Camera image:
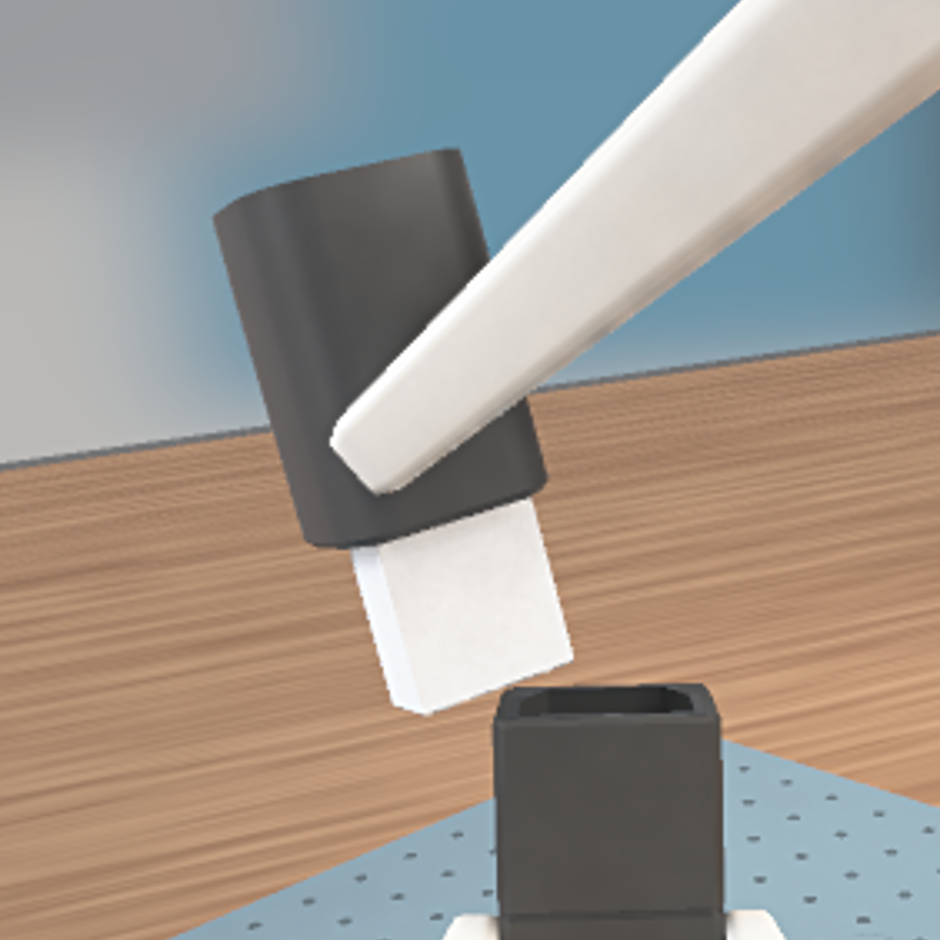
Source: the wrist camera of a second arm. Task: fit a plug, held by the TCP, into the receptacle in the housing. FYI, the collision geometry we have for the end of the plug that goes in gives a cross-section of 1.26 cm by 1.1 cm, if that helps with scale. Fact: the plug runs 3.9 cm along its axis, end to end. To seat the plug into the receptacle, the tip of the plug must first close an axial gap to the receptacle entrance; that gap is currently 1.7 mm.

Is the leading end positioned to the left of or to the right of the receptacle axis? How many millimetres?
left, 10.1 mm
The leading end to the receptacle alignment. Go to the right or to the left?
right
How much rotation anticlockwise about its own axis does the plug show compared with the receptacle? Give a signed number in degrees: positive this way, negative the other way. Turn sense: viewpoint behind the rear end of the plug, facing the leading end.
27
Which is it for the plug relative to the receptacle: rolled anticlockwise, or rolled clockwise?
anticlockwise
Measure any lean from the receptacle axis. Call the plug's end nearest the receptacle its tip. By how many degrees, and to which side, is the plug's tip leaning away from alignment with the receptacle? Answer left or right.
13 degrees, right
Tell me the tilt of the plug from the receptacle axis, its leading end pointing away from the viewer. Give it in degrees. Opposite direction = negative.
3
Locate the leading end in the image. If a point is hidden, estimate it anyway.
(473, 682)
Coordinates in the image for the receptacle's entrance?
(605, 700)
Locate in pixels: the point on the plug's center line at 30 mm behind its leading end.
(367, 300)
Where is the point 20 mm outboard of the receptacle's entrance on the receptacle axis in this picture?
(599, 440)
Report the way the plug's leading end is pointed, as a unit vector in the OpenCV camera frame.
[0.25, 0.96, 0.15]
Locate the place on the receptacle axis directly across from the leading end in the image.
(605, 679)
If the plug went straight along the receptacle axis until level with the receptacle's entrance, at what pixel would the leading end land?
(474, 703)
